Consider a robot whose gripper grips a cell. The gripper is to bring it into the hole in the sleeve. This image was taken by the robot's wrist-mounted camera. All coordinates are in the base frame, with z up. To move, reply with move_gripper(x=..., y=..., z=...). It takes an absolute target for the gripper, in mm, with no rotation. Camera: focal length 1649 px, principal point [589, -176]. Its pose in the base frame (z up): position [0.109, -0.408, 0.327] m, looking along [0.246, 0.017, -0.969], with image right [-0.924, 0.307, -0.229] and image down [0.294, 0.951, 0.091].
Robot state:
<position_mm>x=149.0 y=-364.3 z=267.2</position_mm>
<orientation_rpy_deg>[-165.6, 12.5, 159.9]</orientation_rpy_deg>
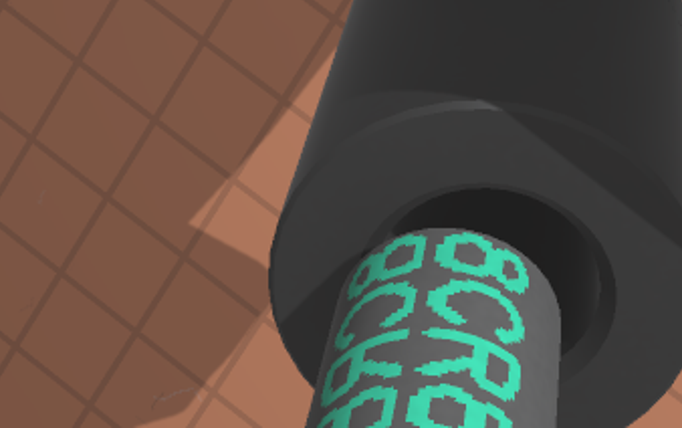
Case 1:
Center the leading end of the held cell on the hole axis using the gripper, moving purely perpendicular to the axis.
move_gripper(x=146.8, y=-364.1, z=266.9)
